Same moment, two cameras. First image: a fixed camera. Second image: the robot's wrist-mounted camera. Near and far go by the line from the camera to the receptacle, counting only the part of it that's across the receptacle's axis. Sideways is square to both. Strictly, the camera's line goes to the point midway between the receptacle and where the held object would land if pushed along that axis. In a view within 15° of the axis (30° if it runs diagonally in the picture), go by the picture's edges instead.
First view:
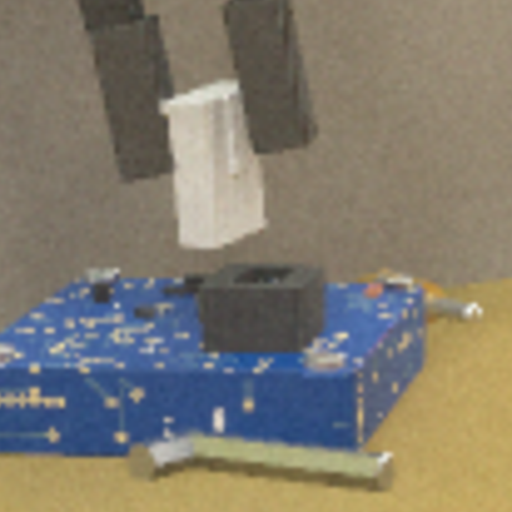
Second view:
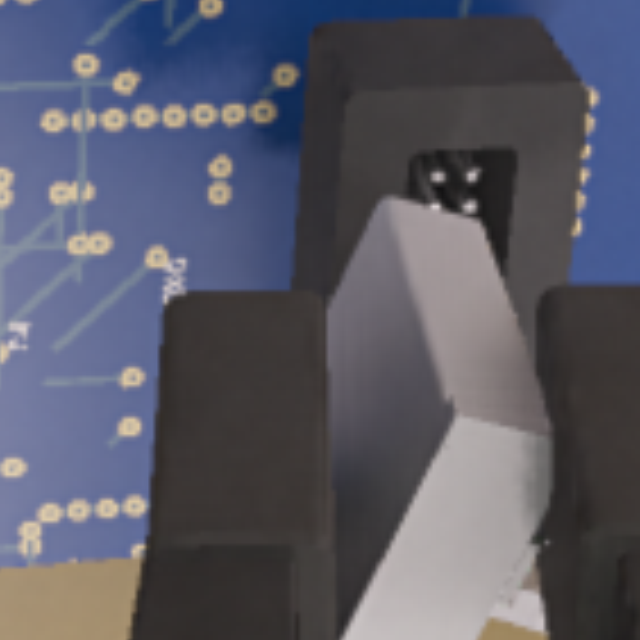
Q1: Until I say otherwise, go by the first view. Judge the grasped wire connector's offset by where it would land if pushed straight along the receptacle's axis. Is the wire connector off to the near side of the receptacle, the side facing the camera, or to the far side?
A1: far
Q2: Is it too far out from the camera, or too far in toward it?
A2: Too far out from the camera, 1.6 mm.
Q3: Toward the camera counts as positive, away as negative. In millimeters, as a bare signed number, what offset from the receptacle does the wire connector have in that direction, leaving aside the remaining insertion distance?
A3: -1.6
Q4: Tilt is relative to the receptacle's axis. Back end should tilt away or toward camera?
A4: away
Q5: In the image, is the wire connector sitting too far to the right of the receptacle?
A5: No
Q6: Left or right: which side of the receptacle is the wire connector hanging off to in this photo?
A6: left
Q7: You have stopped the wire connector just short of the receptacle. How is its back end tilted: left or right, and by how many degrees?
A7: Left, 4.6°
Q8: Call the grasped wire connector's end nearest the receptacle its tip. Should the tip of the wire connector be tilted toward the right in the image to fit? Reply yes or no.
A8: no
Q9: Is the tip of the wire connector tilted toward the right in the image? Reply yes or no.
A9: yes
